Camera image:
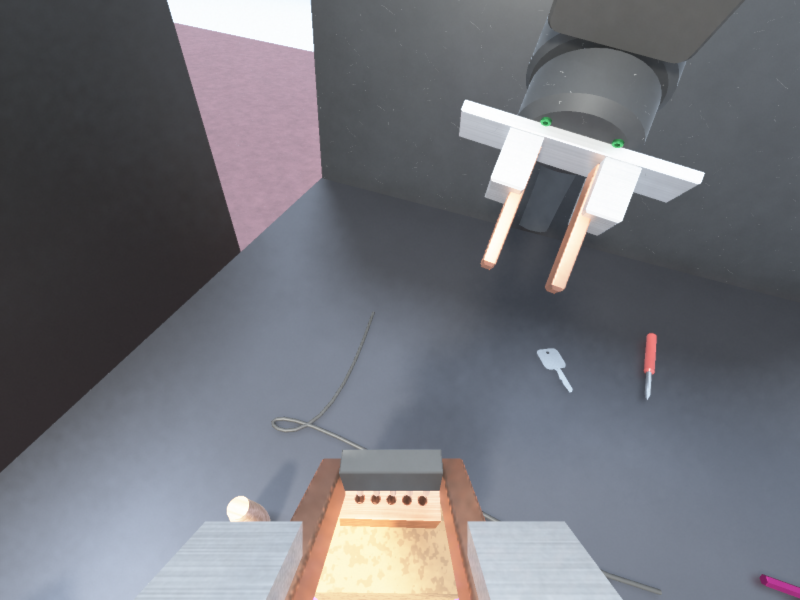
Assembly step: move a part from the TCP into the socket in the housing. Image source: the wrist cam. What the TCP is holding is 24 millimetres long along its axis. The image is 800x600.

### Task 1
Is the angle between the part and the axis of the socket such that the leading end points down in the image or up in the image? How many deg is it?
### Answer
down, 3°
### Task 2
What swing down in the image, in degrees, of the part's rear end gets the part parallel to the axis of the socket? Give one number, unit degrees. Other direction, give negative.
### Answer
+3
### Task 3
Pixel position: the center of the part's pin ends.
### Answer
(393, 492)
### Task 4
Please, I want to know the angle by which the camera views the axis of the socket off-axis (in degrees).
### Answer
15°
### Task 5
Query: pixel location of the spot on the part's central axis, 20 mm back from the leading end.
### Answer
(391, 466)
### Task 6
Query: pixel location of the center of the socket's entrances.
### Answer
(391, 499)
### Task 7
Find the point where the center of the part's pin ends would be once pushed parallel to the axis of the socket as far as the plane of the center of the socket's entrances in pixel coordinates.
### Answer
(391, 499)
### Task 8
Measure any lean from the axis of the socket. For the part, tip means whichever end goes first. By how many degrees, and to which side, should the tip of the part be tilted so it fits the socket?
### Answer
6° to the left
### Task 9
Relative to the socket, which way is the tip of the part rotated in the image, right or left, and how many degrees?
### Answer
Right, 6 degrees
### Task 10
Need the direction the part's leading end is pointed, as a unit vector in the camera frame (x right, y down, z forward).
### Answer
[0.00, 0.72, 0.69]
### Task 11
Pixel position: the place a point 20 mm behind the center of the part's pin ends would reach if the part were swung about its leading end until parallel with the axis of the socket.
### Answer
(399, 470)
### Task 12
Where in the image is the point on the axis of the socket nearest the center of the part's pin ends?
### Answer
(393, 492)
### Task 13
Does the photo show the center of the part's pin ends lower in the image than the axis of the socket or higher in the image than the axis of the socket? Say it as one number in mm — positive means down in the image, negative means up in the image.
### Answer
+0.1
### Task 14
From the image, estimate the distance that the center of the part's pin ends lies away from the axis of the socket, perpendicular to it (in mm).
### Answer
0.1 mm
